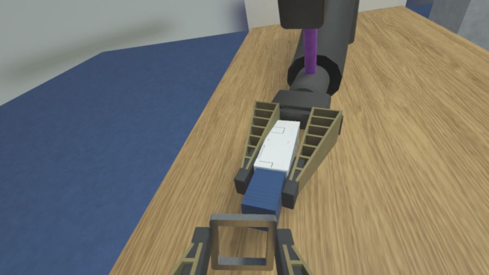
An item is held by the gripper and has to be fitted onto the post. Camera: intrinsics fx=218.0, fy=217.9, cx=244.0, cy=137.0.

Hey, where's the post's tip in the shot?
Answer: (258, 218)
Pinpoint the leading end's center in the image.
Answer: (242, 239)
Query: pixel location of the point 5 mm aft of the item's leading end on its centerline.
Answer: (242, 245)
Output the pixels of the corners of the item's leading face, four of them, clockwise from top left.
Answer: (210, 213), (276, 214), (272, 263), (212, 262)
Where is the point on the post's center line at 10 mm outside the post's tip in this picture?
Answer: (254, 231)
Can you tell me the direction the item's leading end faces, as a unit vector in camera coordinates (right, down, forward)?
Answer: [0.01, -0.34, 0.94]
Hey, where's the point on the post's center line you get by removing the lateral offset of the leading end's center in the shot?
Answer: (251, 240)
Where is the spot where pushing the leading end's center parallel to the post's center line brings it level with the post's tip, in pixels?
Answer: (250, 217)
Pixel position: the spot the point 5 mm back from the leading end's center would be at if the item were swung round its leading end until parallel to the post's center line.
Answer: (240, 246)
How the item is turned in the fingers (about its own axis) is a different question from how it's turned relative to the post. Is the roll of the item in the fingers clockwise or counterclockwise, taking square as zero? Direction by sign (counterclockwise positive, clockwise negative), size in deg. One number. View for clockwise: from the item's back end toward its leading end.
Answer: 0.0
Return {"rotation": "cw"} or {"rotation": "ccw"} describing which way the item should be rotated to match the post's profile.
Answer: {"rotation": "ccw"}
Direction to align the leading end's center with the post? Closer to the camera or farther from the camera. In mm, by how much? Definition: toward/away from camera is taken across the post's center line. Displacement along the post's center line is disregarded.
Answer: 2.2 mm closer
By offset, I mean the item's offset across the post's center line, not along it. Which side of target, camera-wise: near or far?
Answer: Far.
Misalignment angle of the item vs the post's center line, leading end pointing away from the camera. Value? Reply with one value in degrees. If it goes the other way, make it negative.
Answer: +16.6
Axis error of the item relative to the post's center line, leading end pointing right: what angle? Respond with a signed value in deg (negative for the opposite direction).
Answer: -14.5
